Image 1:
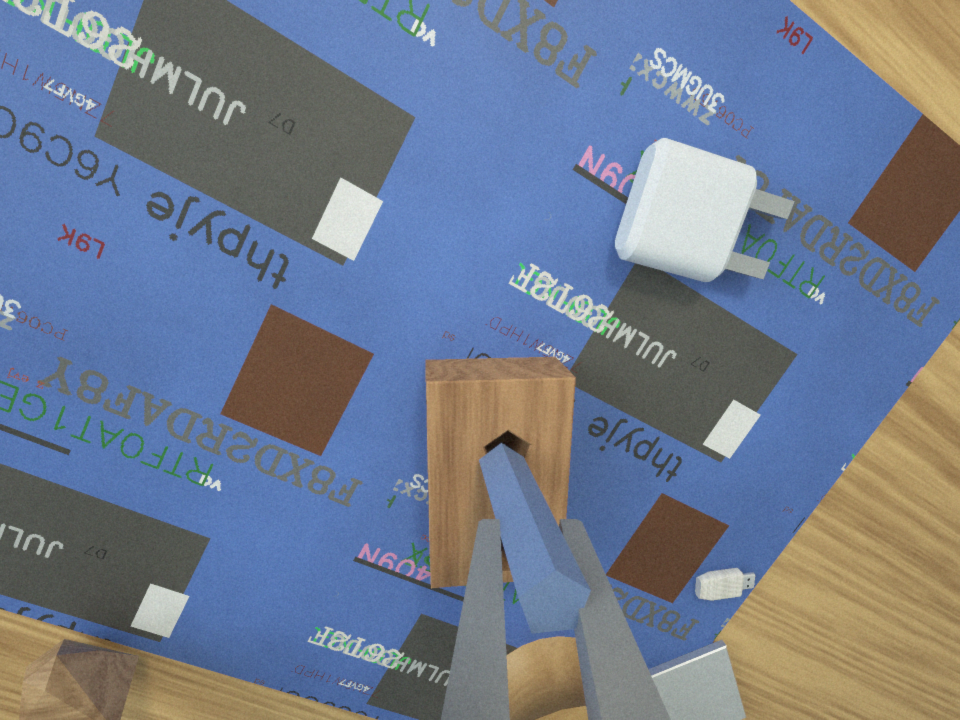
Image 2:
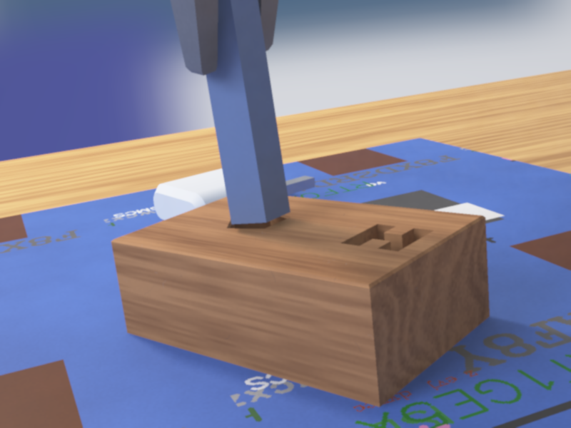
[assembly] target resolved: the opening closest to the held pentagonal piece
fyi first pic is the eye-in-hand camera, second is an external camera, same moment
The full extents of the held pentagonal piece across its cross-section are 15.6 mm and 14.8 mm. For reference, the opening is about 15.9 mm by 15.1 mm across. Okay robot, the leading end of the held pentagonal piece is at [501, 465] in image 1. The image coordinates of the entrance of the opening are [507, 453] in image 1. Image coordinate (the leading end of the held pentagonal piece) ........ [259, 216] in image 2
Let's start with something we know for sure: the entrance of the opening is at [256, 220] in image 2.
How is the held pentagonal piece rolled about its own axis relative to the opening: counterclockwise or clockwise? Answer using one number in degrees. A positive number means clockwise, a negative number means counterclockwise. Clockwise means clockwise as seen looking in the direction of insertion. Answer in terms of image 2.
-1
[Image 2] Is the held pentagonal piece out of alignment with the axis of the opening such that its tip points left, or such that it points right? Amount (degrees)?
Right, 2 degrees
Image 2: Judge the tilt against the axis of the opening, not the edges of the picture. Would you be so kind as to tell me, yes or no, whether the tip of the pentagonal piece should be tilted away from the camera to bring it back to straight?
Yes
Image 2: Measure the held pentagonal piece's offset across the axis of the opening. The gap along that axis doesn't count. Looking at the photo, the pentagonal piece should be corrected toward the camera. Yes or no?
No
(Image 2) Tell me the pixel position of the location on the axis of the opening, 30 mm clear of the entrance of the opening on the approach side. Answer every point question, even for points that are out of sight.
[242, 106]
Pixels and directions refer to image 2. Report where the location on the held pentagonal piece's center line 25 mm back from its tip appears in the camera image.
[243, 120]
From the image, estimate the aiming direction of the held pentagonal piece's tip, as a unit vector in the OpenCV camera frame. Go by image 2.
[0.15, 0.96, 0.23]
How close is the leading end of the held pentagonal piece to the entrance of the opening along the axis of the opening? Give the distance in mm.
2.1 mm
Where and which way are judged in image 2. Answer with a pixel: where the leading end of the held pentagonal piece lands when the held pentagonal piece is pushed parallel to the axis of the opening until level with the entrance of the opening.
[260, 223]
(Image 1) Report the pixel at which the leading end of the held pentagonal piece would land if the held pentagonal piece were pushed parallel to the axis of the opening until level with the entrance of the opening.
[500, 462]
